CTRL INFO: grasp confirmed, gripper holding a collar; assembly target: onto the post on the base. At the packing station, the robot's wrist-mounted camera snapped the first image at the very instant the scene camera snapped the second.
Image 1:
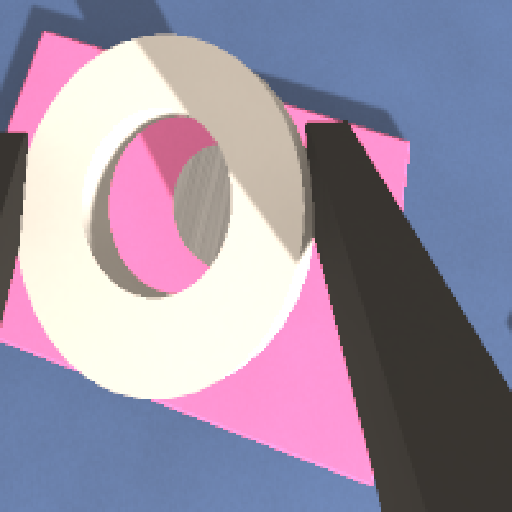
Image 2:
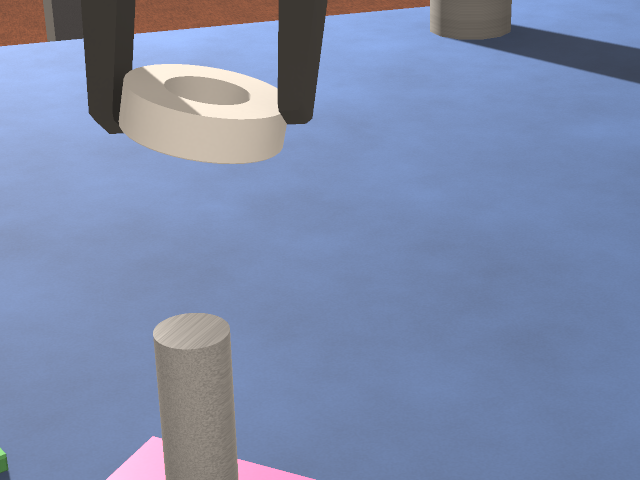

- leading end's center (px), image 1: (177, 200)
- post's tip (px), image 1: (223, 203)
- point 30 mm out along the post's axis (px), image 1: (215, 182)
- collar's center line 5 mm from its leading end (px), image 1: (166, 199)
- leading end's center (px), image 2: (201, 133)
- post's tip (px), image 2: (191, 330)
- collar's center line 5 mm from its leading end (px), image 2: (204, 110)
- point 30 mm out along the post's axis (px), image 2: (182, 199)
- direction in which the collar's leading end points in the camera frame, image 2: [-0.17, 0.91, 0.39]
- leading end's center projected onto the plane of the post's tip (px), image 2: (213, 325)
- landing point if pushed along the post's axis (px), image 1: (198, 226)

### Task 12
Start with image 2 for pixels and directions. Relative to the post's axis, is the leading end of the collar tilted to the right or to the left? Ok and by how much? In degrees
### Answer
11° left

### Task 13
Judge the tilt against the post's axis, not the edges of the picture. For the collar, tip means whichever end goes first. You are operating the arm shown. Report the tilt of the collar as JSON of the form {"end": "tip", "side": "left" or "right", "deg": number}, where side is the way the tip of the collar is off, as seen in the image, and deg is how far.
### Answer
{"end": "tip", "side": "left", "deg": 11}

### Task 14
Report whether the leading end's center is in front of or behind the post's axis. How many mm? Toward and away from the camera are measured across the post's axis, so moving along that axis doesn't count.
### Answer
1.8 mm behind

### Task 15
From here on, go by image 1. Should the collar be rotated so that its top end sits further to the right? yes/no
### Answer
yes

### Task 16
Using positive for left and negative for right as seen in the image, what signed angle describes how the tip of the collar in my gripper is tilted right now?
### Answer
-11°
